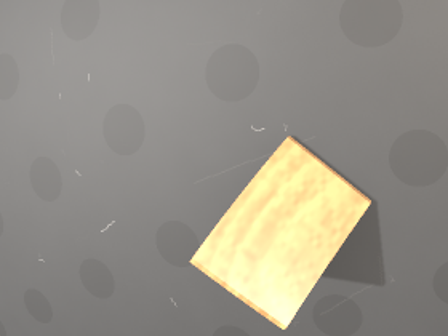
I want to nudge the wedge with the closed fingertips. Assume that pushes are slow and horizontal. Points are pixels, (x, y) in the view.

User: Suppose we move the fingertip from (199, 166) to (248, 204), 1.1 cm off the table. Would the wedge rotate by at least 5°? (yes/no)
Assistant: no
